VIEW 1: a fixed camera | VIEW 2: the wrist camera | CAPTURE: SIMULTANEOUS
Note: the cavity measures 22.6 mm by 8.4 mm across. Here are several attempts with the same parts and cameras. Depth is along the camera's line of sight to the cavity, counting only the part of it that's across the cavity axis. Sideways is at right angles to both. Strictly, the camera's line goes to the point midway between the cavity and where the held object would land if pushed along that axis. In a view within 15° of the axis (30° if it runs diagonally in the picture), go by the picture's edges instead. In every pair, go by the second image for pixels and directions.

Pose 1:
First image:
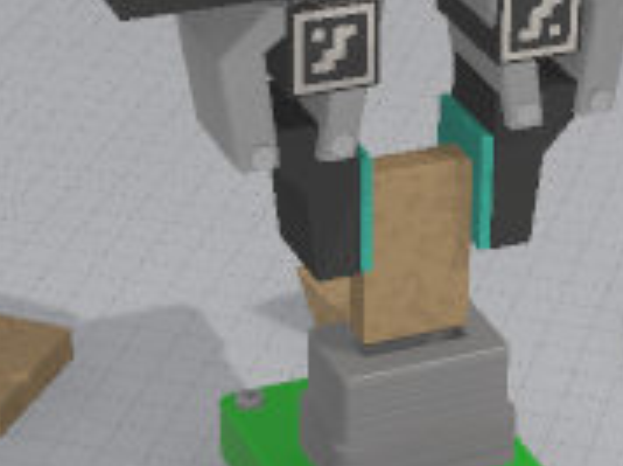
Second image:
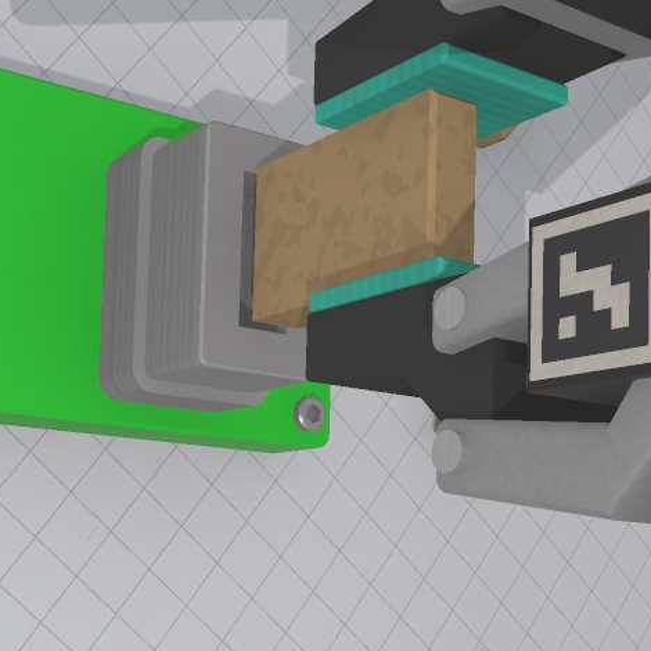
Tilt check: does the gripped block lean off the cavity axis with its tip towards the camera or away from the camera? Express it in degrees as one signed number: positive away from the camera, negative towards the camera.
0
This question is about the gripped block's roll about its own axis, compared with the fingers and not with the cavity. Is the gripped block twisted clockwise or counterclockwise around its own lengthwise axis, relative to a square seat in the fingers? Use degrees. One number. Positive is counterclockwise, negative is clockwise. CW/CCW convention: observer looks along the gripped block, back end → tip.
0
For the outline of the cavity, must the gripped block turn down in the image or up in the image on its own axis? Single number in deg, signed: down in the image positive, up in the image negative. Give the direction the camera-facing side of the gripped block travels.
0
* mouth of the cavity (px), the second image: (265, 253)
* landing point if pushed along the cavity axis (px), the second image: (265, 253)

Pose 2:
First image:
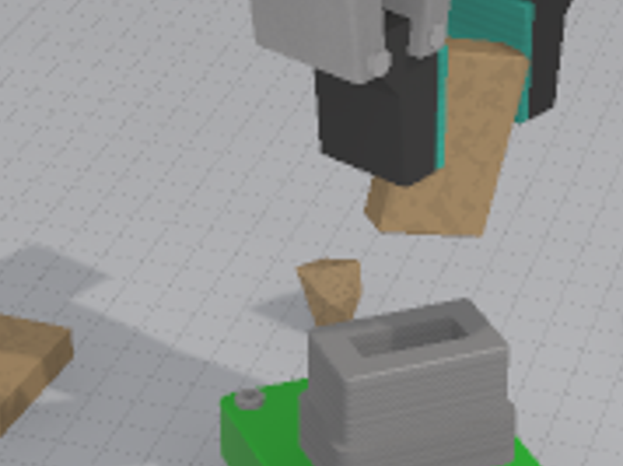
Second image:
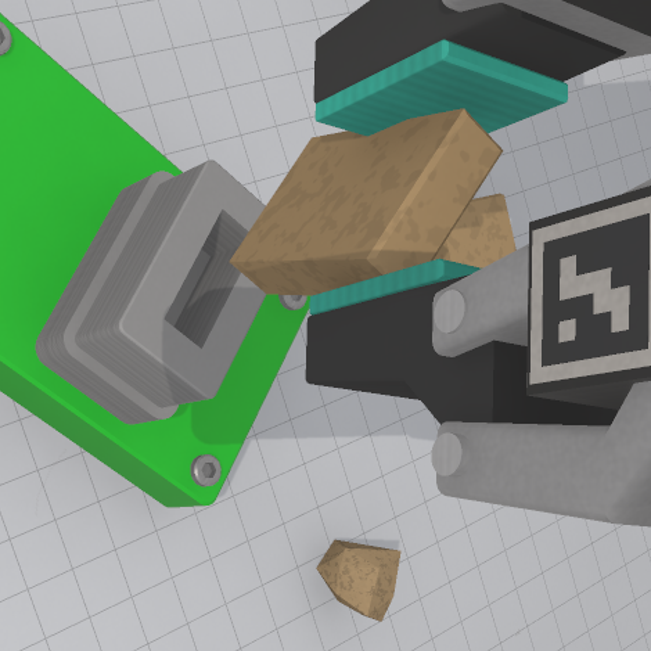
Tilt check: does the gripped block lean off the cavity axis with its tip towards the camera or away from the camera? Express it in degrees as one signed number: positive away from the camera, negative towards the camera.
+11
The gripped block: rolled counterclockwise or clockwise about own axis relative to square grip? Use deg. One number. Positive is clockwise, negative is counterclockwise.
+29
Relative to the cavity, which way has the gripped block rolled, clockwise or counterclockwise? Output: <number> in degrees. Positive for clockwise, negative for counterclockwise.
+1
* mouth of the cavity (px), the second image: (212, 278)
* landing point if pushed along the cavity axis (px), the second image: (185, 254)
